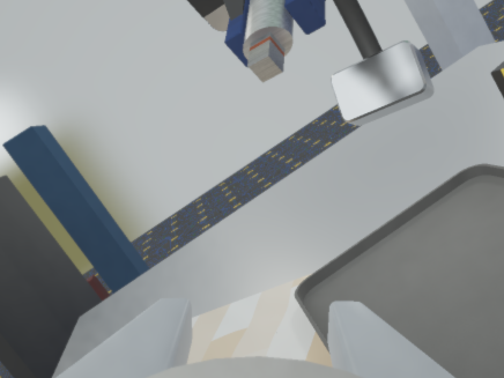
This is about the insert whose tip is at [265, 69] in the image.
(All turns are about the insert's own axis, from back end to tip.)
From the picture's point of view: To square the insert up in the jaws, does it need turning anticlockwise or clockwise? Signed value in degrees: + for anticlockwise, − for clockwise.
0.0
